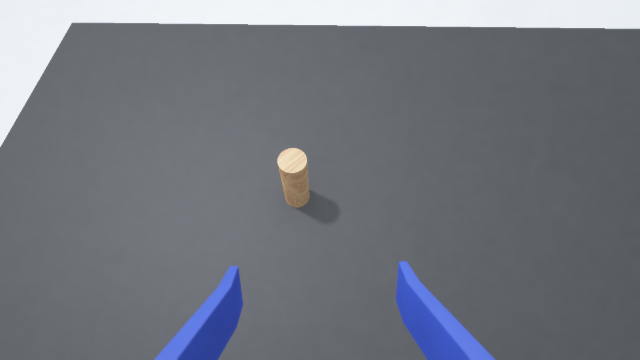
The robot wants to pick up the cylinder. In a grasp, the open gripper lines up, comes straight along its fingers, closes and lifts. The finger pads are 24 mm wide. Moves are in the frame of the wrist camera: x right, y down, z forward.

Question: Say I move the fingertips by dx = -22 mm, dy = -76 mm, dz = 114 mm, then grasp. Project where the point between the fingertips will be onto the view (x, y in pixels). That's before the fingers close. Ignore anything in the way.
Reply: (292, 151)

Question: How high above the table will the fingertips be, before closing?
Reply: 56 mm

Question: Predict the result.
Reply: It's held firmly, and lifts cleanly.
